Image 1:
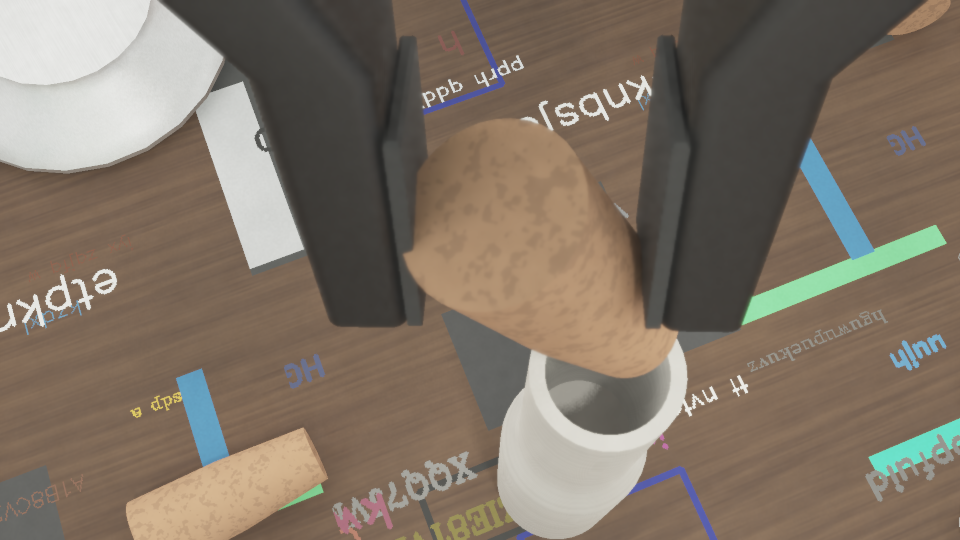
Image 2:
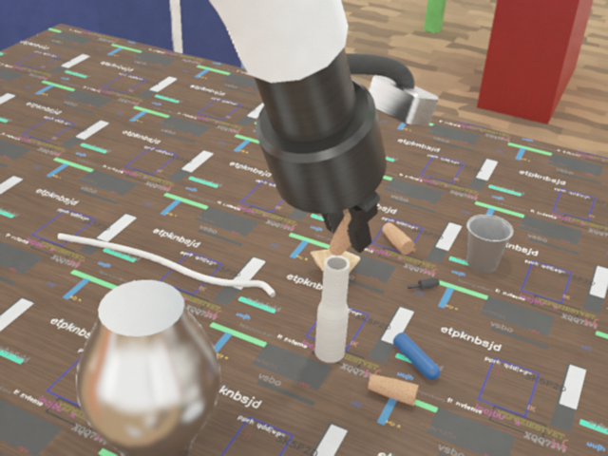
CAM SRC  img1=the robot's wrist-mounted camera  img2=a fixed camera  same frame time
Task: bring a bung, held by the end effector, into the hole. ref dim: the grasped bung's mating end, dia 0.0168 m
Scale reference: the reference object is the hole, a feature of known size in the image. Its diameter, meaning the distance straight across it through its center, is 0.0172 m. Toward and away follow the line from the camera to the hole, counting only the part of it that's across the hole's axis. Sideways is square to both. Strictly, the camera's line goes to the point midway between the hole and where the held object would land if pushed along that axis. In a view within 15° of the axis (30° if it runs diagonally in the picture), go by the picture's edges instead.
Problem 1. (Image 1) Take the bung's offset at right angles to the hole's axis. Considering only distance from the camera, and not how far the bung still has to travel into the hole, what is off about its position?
It is too far from the camera

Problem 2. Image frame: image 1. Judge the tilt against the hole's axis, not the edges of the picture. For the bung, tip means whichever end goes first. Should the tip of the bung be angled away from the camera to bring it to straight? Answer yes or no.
no

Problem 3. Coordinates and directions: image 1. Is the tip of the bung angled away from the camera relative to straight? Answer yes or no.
yes

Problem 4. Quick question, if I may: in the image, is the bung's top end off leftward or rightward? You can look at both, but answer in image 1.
It is off 21° leftward.

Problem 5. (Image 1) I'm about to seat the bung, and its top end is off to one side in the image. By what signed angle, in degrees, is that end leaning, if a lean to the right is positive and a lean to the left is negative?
-21°
